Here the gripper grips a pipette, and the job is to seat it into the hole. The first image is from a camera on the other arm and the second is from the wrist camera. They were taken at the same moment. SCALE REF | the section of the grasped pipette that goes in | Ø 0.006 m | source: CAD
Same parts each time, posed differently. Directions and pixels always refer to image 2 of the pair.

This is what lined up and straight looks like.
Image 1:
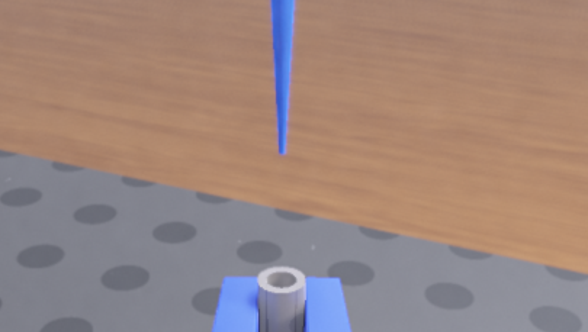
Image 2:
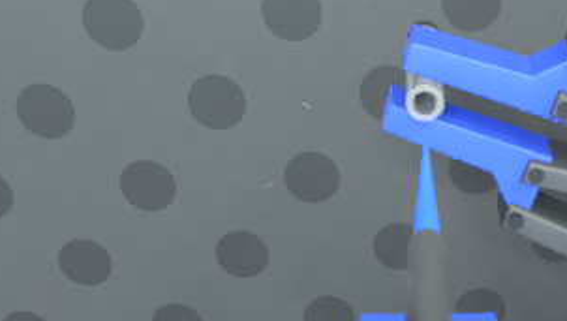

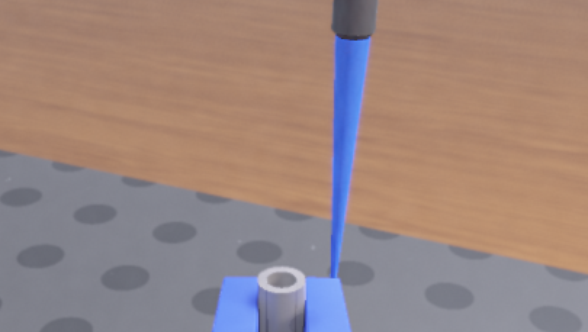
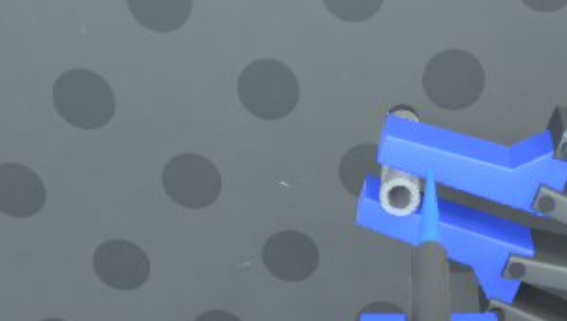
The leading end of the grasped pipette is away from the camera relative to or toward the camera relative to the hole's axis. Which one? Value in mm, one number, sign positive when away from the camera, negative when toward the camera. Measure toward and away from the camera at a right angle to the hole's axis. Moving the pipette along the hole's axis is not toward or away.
-9
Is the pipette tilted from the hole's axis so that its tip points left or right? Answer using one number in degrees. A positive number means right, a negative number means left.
+1
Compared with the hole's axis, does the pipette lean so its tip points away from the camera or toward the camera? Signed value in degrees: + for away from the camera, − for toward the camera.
+2

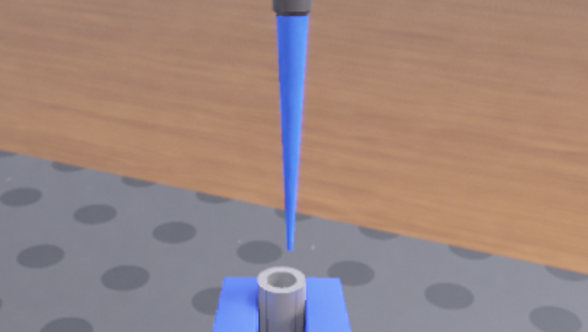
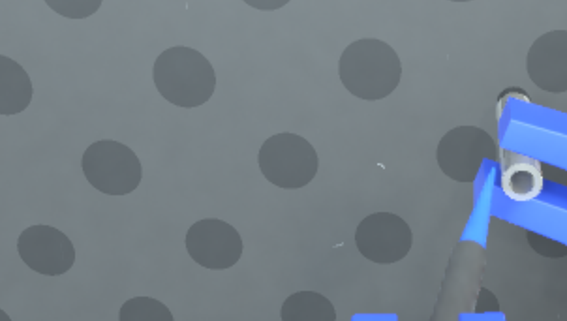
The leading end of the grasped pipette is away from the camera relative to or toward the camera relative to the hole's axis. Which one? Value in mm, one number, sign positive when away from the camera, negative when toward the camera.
-5
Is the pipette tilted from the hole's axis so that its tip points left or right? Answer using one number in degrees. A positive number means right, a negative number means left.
+7
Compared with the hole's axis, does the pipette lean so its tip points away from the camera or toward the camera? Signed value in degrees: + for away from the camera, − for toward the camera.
+4
